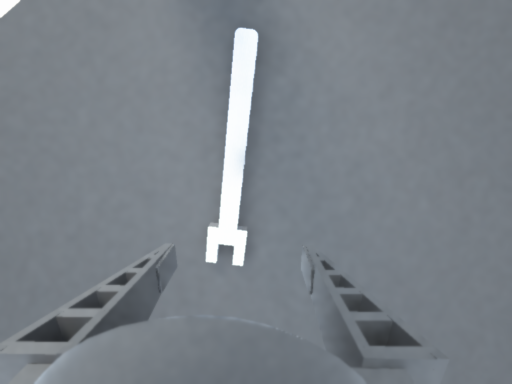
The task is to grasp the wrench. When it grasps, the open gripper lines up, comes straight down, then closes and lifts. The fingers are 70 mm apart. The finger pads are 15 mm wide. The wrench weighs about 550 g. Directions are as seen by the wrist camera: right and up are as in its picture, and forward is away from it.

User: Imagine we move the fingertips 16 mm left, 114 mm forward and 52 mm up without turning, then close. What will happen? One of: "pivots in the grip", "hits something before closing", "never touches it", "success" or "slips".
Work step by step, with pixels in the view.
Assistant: Open fingertips: [200, 176] and [264, 177]
Their height above the table: 8 mm
Way in: clear.
The fingers overlap it by 4 mm from their tips.
Width at the pads: 21 mm
Once gripped, the pads press on it about 5° from head-on.
Weight: about 550 g
Center of mass: [233, 174], 2 mm horizontally from the middle of where it's gripped
The pads can hold that.
Answer: success

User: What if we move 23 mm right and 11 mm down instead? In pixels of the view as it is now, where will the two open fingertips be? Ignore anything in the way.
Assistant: [217, 274] and [342, 275]

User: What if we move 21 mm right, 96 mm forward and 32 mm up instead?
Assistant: [232, 195] and [301, 195]

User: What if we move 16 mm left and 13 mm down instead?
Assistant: [148, 277] and [273, 279]

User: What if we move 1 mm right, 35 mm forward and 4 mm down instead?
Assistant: [196, 246] and [293, 247]
